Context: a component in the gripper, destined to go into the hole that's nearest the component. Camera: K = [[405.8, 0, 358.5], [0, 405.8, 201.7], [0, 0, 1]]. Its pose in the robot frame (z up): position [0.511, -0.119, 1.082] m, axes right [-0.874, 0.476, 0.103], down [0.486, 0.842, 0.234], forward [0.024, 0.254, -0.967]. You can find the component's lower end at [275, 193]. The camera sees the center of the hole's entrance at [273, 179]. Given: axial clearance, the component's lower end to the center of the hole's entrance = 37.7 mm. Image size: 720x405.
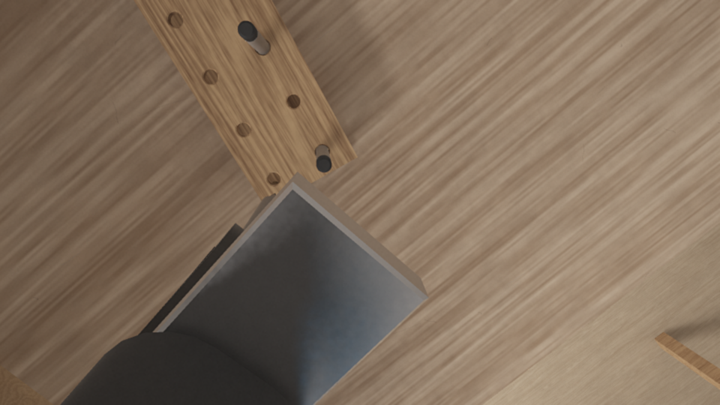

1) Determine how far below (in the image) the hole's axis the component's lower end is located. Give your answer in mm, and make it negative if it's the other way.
0.8
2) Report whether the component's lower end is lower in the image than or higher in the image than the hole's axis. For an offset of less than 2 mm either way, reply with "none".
none
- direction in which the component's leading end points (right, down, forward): [-0.04, -0.28, 0.96]
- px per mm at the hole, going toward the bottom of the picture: 1.7
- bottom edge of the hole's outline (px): [274, 185]
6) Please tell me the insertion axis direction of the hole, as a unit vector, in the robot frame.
[0.00, 0.00, -1.00]
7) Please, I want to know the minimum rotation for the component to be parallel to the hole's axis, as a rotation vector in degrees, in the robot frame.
[1, -4, 0]
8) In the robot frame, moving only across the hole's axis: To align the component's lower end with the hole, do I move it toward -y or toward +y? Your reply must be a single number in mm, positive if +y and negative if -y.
-2.8
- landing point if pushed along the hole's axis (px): [281, 180]
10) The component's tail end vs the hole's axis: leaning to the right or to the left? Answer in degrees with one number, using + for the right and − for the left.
-3
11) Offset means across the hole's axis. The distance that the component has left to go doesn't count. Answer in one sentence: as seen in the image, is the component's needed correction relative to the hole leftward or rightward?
Its needed correction is leftward.
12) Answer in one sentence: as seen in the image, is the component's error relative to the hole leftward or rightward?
Its error is rightward.
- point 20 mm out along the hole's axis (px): [270, 185]
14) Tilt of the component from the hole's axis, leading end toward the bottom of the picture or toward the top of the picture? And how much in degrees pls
up, 3 deg
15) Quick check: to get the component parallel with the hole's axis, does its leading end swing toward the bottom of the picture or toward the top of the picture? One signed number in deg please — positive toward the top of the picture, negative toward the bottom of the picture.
-3
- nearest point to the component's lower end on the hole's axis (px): [266, 192]
